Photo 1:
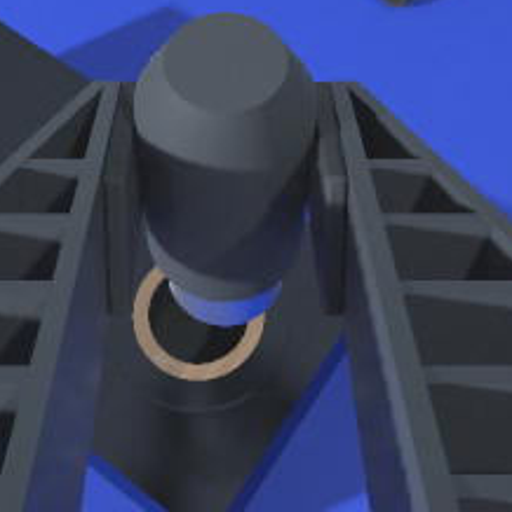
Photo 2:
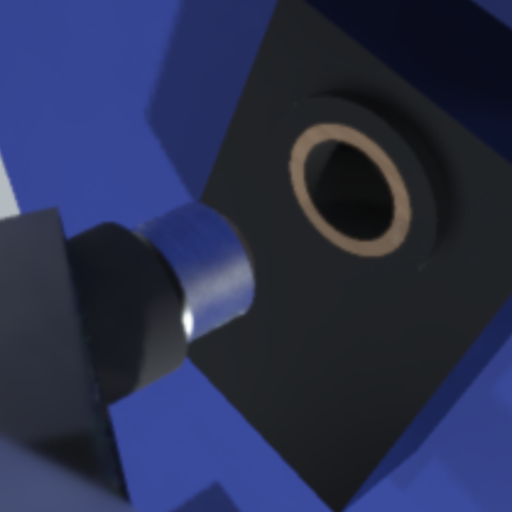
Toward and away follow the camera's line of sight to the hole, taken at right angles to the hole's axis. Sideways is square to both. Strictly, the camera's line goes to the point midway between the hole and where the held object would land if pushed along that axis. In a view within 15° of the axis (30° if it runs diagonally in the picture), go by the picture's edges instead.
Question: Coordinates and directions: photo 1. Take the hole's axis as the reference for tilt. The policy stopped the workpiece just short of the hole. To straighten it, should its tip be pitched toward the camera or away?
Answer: Its tip should be pitched away from the camera.
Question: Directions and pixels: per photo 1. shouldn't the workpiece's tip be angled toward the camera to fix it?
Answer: no
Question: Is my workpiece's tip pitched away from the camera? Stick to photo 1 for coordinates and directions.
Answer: No.
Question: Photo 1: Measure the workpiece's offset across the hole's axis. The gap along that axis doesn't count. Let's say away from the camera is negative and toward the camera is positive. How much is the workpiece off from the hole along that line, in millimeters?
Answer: +4.5 mm
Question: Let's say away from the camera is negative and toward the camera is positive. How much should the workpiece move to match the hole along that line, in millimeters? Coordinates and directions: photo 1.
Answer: -4.5 mm
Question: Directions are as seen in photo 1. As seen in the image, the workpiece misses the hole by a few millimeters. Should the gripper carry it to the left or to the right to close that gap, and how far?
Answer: To the left, 4.3 mm
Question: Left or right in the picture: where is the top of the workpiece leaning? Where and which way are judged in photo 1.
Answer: Right
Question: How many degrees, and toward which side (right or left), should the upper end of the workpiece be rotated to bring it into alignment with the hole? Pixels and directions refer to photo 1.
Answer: 1.6° to the left
